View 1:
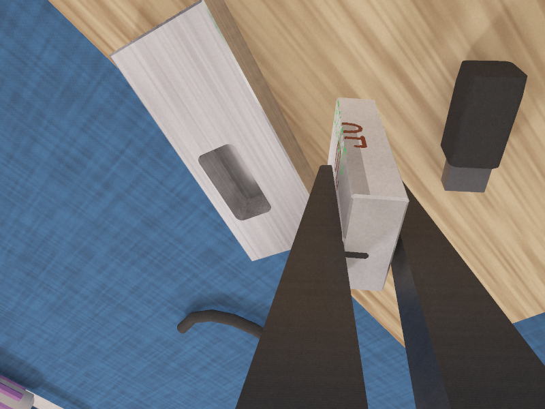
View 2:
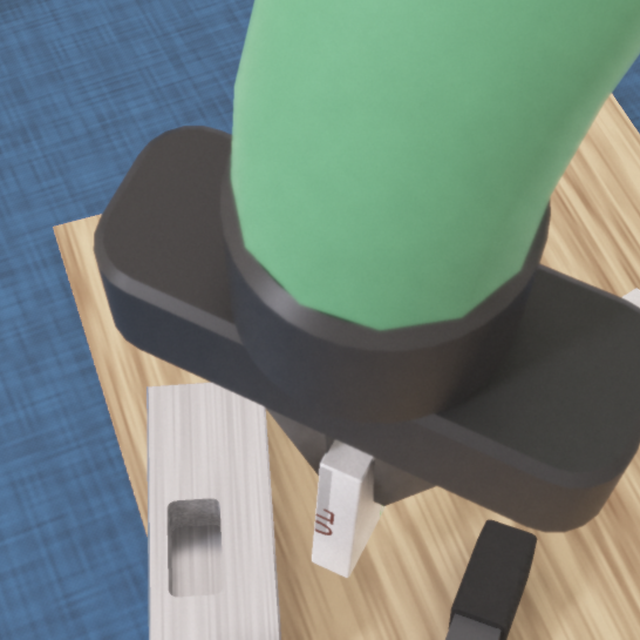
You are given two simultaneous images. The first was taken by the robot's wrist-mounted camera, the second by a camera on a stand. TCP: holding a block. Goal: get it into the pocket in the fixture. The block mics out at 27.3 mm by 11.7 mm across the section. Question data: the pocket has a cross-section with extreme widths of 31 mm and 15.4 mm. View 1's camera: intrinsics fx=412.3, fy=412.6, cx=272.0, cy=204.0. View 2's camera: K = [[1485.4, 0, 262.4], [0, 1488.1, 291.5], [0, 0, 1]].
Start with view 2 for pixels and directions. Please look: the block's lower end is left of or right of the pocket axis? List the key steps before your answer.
Tip at [349, 531], pocket at [194, 546]
Gap along the axis ≈ 0.5 mm
Pushed straight in, it lands at [349, 532]
Its miss has a component of 155.7 px right
Scale that way ≈ 3.52 px/mm
Offset = 155.7 / 3.52 = 44.2 mm
Answer: right
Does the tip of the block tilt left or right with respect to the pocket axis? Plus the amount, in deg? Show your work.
Tip at [349, 531]
30 mm back along its center line: [356, 478]
If it were straight, that would be at [350, 475]
The difference has a component of 5.8 px right
At about 3.73 px/mm, that's 5.8 / 3.73 = 1.6 mm
Its rear end leans asin(1.6 / 30) = 3° that way, so its tip points left
Answer: left, 3°
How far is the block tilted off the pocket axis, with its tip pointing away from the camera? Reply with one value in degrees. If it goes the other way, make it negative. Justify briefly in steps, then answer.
Tip at [349, 531]
30 mm back along its center line: [356, 478]
If it were straight, that would be at [350, 475]
The difference has a component of 3.3 px toward the camera
At about 3.2 px/mm, that's 3.3 / 3.2 = 1.0 mm
Its rear end leans asin(1.0 / 30) = 2° that way, so its tip points away from the camera
Answer: +2
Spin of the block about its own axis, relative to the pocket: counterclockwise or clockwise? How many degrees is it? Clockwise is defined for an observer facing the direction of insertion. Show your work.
Across its tip, its midline runs from [332, 524] to [366, 539]
Matched to the pocket, that would run from [331, 532] to [368, 531]
So it's rolled about 30° clockwise
Answer: clockwise, 30°
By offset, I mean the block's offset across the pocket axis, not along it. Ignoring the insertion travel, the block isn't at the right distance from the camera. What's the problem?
It's too far from the camera.
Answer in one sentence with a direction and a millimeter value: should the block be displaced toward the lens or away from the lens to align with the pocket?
It should be displaced 1.0 mm toward the lens.
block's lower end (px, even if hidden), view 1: [349, 138]
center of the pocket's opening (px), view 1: [235, 184]
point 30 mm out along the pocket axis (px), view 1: [215, 236]
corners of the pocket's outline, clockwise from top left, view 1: [195, 157], [231, 141], [273, 210], [238, 222]
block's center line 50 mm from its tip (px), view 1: [367, 238]
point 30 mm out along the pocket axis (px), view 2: [186, 490]
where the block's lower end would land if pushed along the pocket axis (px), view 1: [349, 137]
